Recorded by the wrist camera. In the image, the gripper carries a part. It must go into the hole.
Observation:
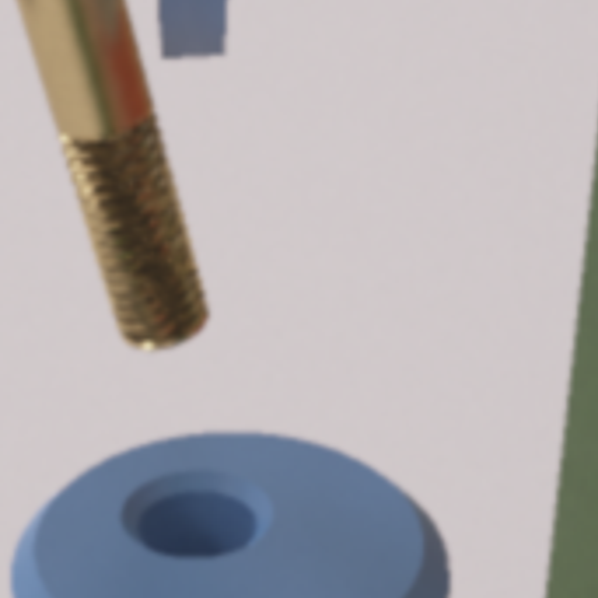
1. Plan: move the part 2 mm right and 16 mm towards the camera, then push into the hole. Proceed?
No. Tilt the part's back end 10° right and 9° away from the camera, pivoting on its tip. Then make that move, and slide it straight in.
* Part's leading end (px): (164, 323)
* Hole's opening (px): (196, 511)
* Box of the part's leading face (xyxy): [120, 296, 209, 352]
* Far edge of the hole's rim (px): (194, 478)
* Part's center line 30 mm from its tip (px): (90, 65)
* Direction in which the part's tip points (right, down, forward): [0.24, 0.85, 0.47]
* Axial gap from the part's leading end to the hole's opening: 12 mm
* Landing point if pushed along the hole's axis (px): (171, 426)
